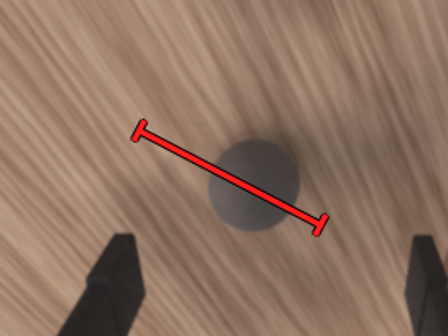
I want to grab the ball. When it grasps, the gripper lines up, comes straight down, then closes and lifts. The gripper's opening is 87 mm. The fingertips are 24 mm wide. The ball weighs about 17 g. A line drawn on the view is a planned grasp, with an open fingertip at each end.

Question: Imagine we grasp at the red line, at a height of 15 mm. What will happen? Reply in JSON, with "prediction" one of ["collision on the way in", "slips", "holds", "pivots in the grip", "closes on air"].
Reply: {"prediction": "holds"}
